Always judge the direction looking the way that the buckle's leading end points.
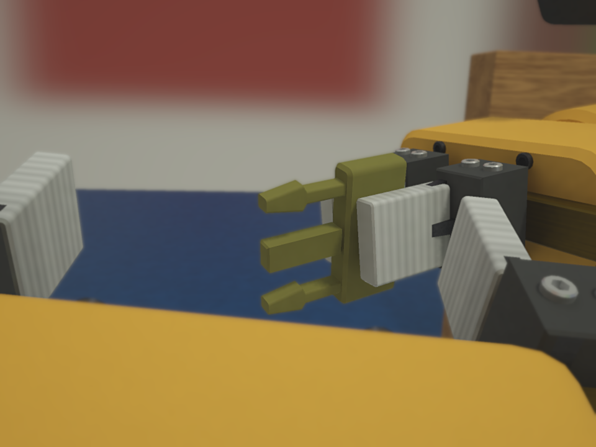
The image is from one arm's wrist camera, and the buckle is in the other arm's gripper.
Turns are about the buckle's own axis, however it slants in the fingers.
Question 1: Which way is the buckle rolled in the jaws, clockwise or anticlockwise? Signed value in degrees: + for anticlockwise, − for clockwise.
+11
